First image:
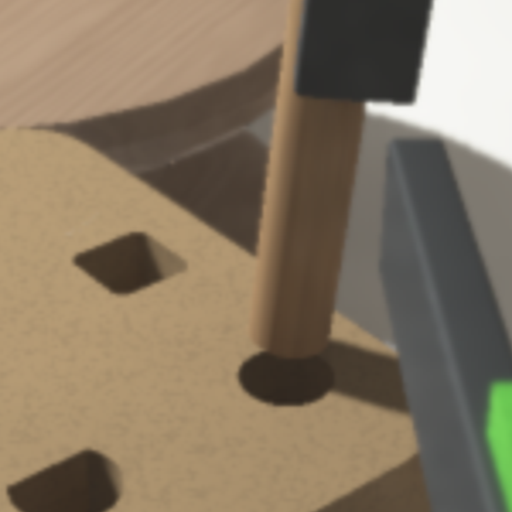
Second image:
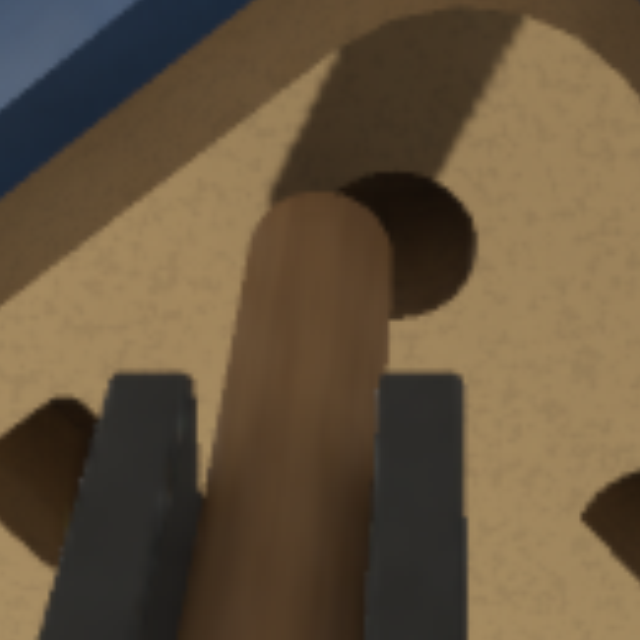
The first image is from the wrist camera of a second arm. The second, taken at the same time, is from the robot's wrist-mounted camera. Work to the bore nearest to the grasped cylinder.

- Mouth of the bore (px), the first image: (286, 376)
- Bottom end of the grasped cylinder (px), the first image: (288, 333)
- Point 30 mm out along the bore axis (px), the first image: (295, 88)
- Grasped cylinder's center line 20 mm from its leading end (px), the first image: (315, 148)
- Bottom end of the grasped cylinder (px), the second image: (320, 259)
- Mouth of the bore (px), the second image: (394, 246)
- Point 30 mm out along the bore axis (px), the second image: (387, 560)
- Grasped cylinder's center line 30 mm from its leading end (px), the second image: (289, 528)
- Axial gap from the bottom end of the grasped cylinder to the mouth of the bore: 0.20 cm
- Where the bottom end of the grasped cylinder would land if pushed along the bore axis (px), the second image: (321, 241)
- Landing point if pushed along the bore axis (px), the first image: (288, 351)
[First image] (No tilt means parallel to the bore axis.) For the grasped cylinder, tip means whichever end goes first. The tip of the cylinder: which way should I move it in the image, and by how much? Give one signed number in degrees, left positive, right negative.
-5.2°
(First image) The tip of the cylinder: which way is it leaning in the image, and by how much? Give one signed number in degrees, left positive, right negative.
5.2°
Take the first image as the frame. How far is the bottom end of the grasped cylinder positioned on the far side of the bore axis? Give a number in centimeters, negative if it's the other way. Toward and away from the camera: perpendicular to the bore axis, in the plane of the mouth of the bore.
0.40
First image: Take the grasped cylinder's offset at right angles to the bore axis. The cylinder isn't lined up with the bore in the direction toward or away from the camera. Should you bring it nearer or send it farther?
Nearer
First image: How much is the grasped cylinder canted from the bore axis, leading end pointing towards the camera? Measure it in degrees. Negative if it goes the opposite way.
0.6
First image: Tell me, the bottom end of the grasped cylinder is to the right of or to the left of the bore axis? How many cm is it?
Right, 0.01 cm
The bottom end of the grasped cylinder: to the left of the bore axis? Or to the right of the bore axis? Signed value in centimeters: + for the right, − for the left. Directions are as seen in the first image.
0.01
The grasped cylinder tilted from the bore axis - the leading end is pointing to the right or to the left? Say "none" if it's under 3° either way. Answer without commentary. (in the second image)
none
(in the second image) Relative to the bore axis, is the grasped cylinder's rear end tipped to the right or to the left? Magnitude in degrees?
Left, 0.7°
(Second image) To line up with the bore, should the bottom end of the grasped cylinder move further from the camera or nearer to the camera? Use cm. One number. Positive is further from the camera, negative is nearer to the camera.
0.01
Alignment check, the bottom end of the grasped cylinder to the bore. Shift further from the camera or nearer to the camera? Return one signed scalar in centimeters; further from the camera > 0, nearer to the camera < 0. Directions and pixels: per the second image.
0.01
